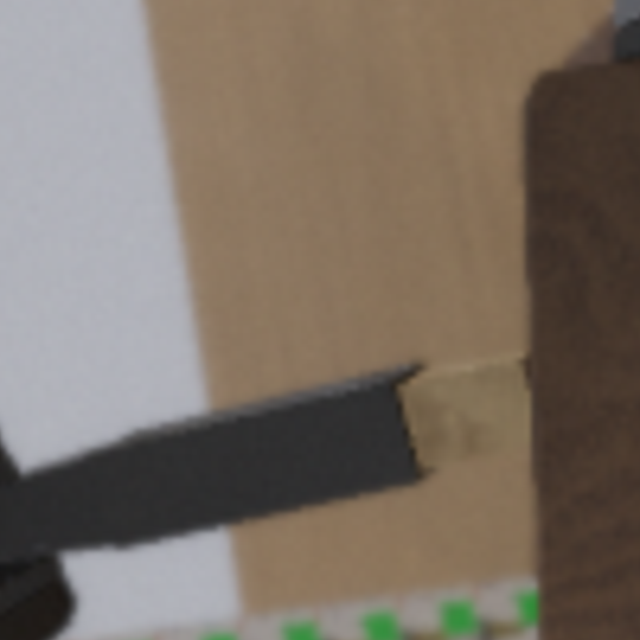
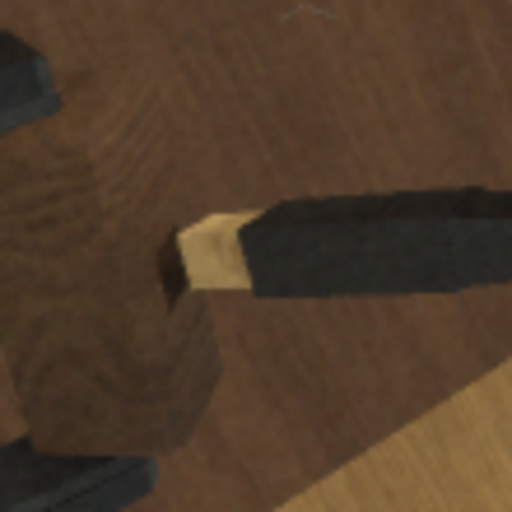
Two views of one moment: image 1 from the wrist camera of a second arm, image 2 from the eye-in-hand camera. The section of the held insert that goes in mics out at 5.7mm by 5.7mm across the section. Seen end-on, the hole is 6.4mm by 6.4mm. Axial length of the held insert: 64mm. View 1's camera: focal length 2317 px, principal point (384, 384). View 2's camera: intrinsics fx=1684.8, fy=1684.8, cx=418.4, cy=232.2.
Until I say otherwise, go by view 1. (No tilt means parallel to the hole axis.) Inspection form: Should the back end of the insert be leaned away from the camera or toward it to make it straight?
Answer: The back end should be leaned 16° away from the camera.
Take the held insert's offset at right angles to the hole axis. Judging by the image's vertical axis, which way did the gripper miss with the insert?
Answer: Down
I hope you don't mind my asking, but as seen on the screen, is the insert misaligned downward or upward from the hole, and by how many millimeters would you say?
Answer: Downward, 1.8 mm
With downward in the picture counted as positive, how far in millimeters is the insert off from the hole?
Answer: +1.8 mm
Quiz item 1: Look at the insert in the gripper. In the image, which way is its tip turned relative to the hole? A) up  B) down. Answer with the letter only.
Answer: A
